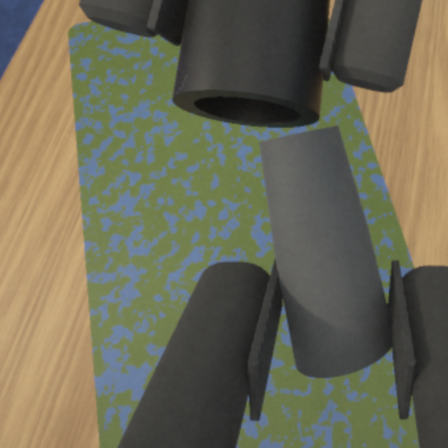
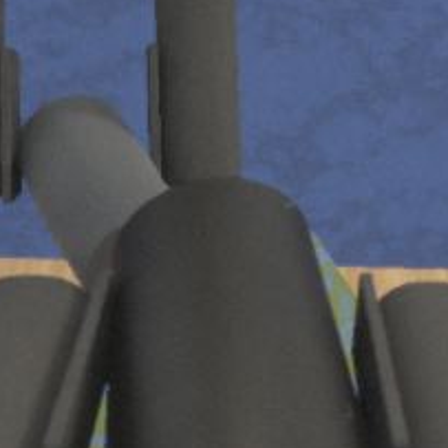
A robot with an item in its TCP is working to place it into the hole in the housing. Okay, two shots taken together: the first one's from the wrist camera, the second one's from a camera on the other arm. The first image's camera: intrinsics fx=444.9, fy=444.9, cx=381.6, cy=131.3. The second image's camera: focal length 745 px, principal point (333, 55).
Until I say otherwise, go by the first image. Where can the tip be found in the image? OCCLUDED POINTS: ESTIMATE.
(299, 134)
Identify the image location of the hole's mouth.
(249, 111)
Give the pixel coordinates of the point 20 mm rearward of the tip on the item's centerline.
(322, 242)
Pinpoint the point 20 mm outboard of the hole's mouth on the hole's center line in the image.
(234, 230)
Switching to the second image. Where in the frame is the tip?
(143, 268)
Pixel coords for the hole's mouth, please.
(214, 255)
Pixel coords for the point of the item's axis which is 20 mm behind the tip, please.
(102, 197)
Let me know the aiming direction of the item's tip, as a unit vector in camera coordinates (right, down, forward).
[0.50, 0.29, -0.81]
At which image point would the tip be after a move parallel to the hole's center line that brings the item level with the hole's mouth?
(143, 283)
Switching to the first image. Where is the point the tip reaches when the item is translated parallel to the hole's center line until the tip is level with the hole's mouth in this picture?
(300, 120)
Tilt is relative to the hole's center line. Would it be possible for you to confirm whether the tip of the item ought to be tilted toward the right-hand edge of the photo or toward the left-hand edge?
It ought to be tilted toward the right-hand edge.
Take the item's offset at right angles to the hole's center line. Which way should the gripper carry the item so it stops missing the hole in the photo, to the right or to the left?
It should carry it to the left.
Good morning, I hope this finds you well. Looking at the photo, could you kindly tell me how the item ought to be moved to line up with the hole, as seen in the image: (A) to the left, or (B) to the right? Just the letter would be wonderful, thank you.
A
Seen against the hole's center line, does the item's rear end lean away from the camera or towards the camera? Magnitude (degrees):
9 degrees away
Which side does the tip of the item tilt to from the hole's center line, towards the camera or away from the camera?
towards
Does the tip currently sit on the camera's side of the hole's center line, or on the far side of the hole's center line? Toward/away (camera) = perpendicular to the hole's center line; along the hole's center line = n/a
far side
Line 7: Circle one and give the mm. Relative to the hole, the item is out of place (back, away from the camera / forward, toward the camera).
Back, away from the camera, 2 mm
